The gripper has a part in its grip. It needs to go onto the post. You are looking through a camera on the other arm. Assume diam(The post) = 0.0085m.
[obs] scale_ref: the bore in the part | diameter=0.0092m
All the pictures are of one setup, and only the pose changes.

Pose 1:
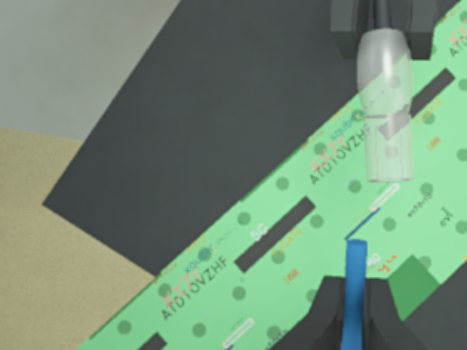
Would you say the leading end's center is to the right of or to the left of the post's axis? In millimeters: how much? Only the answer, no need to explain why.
Right, 11 mm

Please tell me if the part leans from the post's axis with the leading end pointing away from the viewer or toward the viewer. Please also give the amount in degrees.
Toward, 1°

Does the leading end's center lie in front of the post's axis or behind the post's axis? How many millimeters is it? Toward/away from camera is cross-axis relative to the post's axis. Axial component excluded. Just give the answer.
In front, 6 mm

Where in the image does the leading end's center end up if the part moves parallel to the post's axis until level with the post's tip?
[386, 248]

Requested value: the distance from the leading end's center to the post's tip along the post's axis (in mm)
25 mm

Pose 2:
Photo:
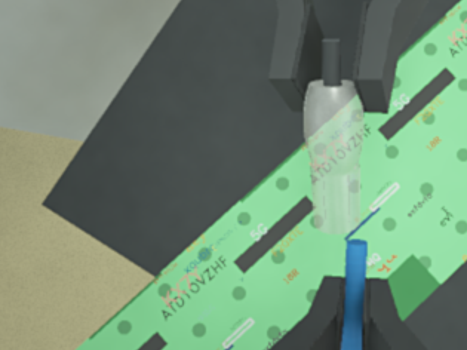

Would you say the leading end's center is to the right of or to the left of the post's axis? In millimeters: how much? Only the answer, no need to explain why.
Left, 8 mm

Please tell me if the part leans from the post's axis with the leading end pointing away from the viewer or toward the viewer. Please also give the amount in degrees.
Away, 20°

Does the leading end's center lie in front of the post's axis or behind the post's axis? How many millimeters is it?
In front, 2 mm

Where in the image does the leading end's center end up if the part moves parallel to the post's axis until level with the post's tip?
[336, 243]

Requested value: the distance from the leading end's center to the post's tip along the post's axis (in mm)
8 mm

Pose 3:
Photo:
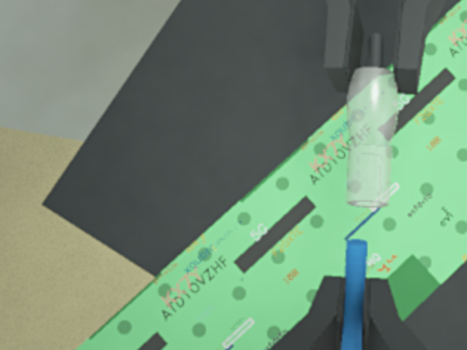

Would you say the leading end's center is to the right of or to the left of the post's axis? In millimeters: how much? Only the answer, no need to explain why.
Right, 3 mm

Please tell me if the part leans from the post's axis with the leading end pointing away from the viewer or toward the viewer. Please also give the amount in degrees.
0°

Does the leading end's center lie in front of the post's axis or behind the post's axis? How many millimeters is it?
Behind, 4 mm

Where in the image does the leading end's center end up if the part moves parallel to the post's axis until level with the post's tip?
[365, 239]

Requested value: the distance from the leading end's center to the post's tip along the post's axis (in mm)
14 mm

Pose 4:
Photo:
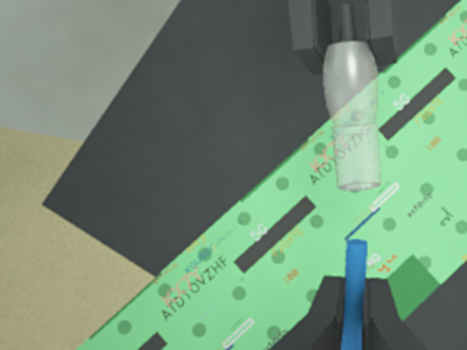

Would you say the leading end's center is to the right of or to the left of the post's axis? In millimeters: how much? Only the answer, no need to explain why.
0 mm

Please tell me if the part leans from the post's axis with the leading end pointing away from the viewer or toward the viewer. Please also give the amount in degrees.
Away, 5°

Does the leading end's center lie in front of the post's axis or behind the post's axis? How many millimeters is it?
0 mm

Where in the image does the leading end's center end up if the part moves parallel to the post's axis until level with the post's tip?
[356, 241]

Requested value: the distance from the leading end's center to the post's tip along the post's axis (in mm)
22 mm

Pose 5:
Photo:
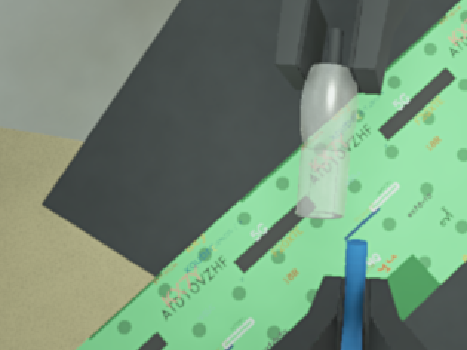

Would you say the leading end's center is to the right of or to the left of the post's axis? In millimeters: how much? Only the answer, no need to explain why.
Left, 14 mm

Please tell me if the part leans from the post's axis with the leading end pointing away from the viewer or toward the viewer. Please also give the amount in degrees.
Toward, 3°

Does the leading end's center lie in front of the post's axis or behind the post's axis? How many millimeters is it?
In front, 9 mm

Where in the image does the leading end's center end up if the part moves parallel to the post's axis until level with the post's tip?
[319, 248]

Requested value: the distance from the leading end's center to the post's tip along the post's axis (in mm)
12 mm

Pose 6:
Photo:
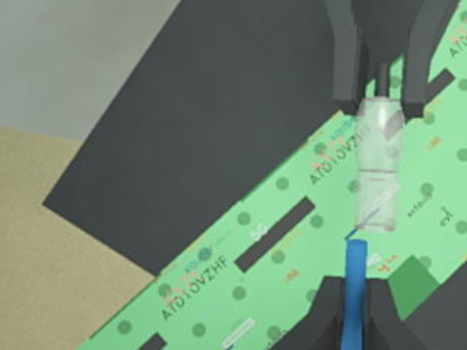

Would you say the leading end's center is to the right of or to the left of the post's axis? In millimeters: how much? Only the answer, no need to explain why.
Right, 7 mm

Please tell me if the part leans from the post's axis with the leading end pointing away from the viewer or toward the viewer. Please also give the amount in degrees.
0°

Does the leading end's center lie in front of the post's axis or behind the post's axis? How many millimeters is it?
Behind, 7 mm

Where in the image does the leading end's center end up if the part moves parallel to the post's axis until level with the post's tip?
[374, 237]

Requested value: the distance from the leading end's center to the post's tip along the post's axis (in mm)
4 mm

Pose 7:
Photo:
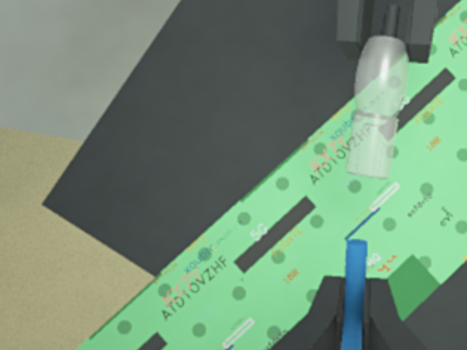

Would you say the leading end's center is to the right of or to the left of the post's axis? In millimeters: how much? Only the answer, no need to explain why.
Right, 3 mm

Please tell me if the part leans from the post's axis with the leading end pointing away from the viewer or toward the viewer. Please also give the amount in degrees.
Toward, 2°

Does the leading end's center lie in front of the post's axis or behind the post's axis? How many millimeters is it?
Behind, 3 mm

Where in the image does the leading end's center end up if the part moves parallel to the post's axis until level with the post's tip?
[363, 240]

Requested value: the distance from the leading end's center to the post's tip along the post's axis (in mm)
26 mm

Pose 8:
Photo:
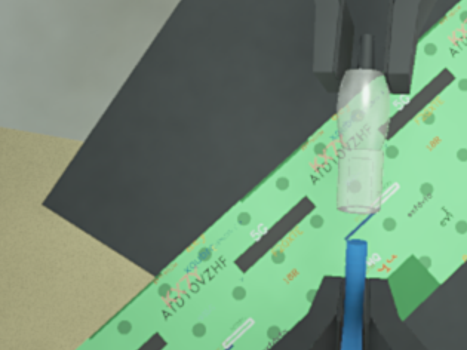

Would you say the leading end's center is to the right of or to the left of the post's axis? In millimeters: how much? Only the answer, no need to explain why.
0 mm

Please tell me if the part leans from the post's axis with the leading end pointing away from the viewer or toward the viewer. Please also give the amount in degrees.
0°

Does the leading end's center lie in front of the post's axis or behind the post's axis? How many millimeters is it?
0 mm

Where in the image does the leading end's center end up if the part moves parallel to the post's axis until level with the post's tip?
[357, 242]

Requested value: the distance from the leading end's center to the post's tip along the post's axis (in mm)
13 mm
